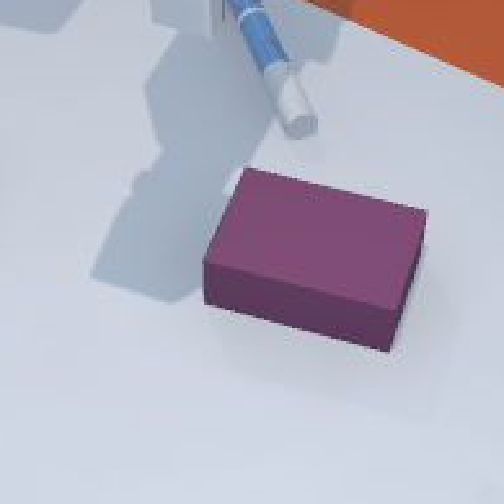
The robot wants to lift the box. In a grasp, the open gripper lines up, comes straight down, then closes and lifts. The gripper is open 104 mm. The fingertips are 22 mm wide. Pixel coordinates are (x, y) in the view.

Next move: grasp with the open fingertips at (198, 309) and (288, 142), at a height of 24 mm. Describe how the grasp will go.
It's held firmly, and lifts cleanly.
